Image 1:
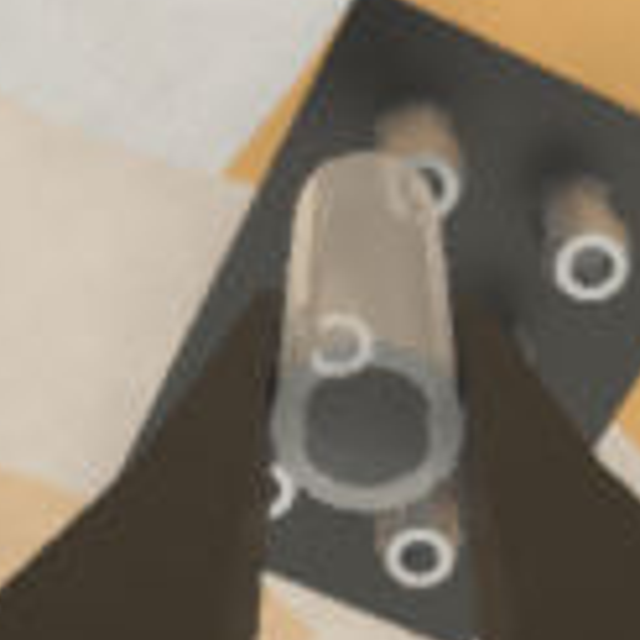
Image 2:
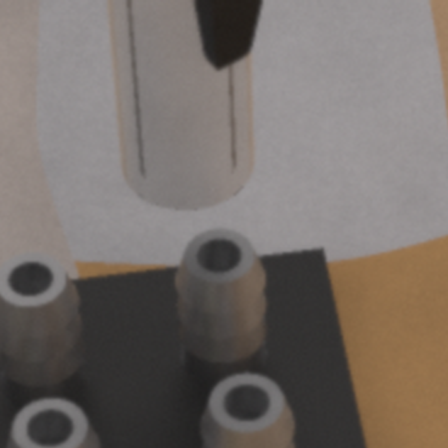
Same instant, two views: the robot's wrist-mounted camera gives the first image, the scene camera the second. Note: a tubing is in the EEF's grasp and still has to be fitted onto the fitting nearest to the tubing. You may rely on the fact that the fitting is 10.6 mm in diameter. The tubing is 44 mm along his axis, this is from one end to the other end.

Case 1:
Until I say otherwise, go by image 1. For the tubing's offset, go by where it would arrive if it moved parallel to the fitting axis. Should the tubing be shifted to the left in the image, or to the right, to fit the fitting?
It should be shifted to the right.

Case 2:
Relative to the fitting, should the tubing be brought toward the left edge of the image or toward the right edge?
It should be brought toward the right edge.

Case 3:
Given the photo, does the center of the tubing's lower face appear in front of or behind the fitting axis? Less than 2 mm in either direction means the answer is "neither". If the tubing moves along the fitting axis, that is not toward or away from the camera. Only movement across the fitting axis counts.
neither
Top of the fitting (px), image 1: x=421, y=188
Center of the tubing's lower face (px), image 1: x=366, y=218
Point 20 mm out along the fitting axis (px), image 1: x=429, y=259
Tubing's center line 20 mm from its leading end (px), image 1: x=367, y=298
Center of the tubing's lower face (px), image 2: x=187, y=162
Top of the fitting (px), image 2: x=219, y=255
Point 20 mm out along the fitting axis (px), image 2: x=213, y=132
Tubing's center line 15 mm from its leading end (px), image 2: x=182, y=66
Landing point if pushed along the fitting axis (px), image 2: x=191, y=221
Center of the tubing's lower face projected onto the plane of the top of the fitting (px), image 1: x=366, y=186

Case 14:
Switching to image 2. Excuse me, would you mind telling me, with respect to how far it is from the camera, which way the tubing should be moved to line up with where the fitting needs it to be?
Nearer the camera

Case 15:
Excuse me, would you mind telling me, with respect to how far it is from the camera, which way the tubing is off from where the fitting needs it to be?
Too far from the camera

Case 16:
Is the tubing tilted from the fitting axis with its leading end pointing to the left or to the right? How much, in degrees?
0°
